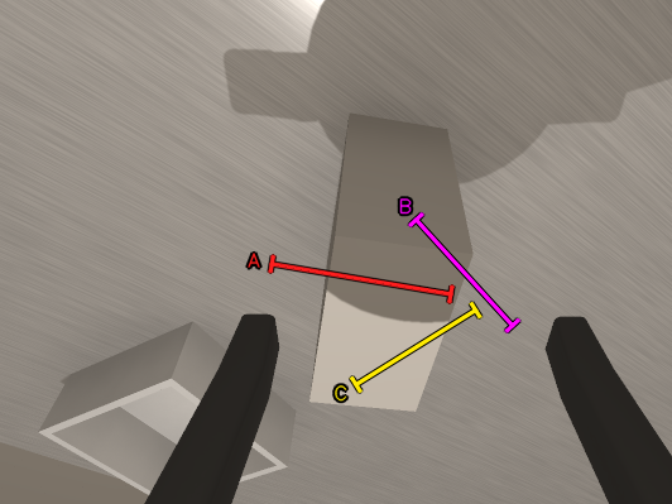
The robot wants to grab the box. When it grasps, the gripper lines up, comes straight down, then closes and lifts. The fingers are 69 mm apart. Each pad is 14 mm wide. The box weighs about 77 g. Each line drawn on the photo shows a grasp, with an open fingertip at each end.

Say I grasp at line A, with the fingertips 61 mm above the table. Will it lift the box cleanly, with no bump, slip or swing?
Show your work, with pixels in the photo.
Open fingertips: (271, 263) and (450, 294)
Way in: clear.
The fingers overlap it by 22 mm from their tips.
Width at the pads: 43 mm
Once gripped, the pads press on it head-on.
Weight: about 77 g
Center of mass: (381, 258), 5 mm horizontally from the middle of where it's gripped
The pads can hold that.
Answer: Yes
